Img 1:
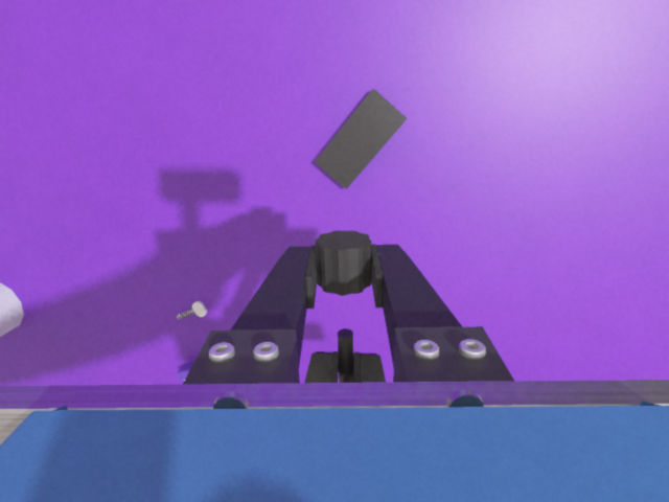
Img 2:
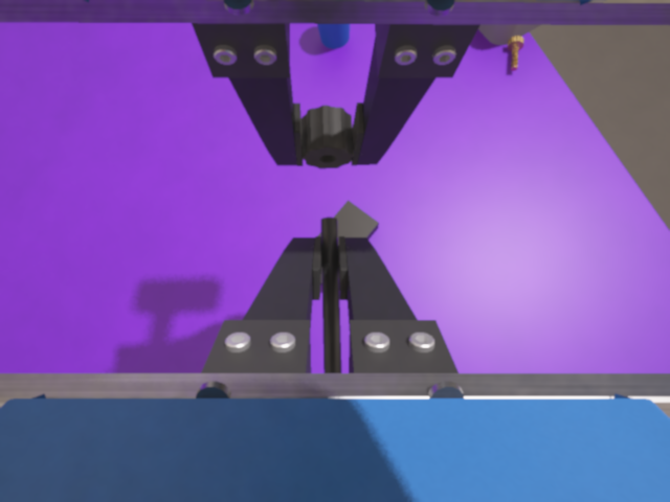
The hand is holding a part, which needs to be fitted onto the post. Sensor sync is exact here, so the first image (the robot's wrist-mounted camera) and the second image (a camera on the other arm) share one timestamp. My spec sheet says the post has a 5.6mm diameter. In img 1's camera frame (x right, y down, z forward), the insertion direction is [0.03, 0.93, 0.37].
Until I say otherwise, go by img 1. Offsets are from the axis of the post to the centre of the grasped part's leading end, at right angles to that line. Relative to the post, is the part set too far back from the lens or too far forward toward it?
Too far forward toward the lens, 3 mm.
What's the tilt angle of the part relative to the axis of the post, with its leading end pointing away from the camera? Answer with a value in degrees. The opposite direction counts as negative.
0
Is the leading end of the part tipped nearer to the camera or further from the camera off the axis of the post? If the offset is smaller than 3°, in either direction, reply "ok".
ok
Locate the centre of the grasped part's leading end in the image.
(344, 283)
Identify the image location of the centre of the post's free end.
(345, 333)
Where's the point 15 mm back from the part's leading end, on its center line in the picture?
(343, 239)
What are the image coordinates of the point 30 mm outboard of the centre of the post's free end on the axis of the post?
(343, 253)
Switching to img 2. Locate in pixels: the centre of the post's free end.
(329, 219)
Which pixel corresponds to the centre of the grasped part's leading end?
(327, 159)
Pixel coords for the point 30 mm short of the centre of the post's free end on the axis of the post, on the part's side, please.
(326, 138)
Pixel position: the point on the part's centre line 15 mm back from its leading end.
(326, 119)
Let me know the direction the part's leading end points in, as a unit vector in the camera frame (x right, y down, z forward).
[0.02, 0.98, -0.22]
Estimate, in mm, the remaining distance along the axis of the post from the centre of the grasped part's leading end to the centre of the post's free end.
21 mm
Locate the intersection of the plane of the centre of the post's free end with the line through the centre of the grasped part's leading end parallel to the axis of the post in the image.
(329, 217)
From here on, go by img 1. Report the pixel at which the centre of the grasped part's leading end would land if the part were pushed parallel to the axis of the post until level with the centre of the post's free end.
(345, 337)
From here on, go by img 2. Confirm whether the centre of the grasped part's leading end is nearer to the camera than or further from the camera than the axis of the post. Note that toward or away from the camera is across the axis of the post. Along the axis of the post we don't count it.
Nearer
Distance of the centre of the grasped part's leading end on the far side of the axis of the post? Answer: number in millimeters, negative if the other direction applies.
-3
